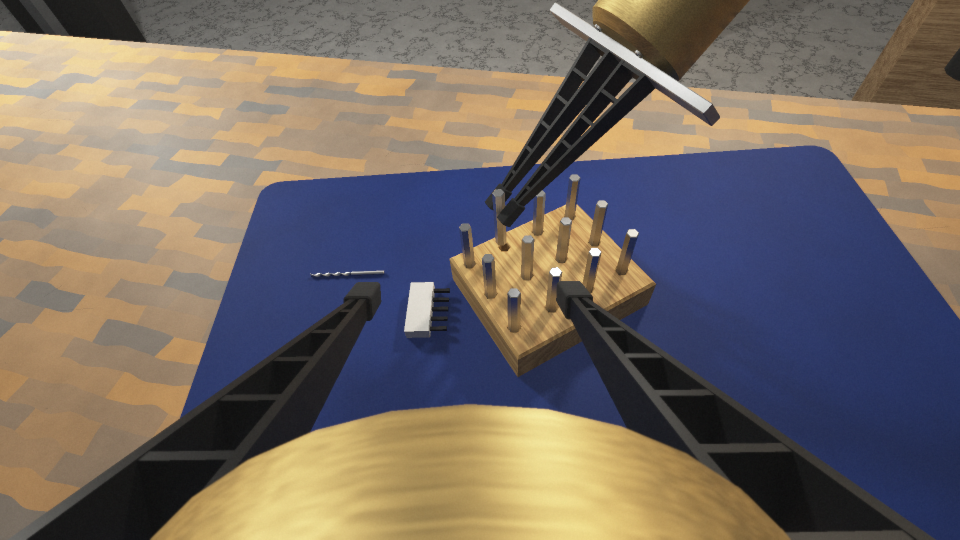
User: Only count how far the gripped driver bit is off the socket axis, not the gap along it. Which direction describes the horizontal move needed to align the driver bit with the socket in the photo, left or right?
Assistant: Right

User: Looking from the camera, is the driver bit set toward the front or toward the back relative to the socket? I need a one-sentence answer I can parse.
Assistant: It is set toward the front.

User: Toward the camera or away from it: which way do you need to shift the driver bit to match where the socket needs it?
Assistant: Away

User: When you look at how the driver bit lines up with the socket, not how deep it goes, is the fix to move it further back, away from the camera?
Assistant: Yes
